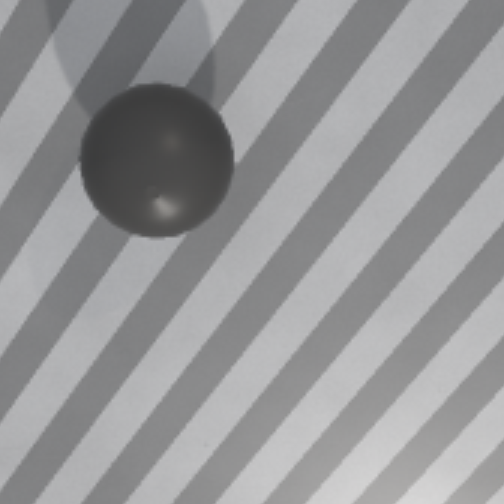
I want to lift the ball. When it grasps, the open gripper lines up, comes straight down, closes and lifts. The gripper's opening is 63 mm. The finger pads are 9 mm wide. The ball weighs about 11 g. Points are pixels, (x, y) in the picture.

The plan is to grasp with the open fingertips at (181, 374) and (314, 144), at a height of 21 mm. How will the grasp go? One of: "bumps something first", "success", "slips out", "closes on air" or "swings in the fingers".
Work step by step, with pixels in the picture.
Way in: clear.
Between the pads: nothing. They close 7 mm to the side of it.
Answer: closes on air
